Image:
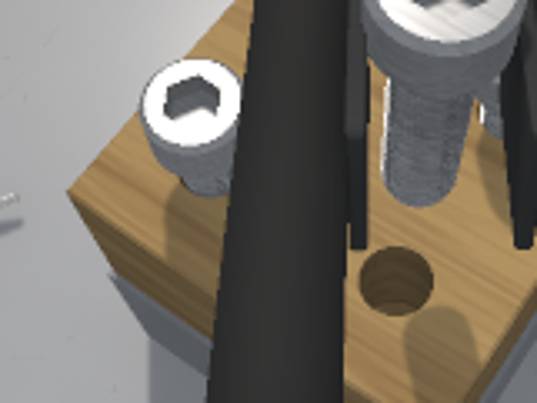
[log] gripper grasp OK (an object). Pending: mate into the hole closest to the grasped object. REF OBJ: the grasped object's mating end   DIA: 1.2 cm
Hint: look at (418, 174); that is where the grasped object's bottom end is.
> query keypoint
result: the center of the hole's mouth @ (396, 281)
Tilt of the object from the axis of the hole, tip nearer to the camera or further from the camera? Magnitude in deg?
2° further
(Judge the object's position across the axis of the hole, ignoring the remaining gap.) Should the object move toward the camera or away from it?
toward
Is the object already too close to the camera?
No
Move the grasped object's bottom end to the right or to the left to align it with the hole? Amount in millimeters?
2.8 mm left
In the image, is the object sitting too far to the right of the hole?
Yes
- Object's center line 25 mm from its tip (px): (429, 101)
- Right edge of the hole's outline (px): (434, 282)
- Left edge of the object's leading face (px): (381, 171)
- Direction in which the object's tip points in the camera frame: [-0.03, 0.56, 0.82]
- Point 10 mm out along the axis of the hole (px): (396, 260)
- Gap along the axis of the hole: 25.5 mm
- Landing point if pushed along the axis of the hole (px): (414, 235)
